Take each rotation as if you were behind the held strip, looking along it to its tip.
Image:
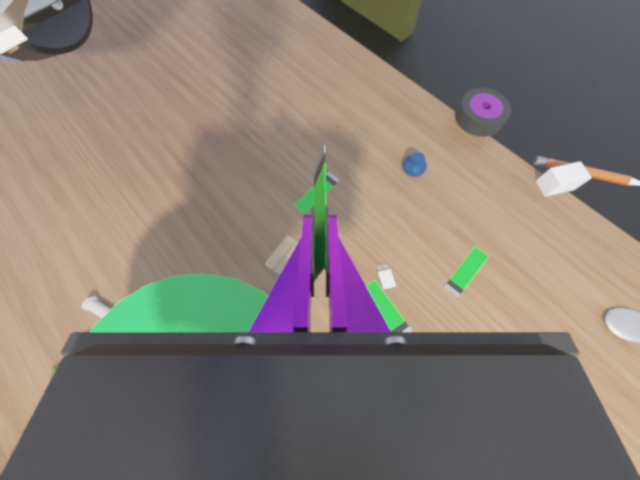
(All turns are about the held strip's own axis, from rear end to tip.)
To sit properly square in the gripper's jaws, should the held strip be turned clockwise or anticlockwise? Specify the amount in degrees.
16° anticlockwise
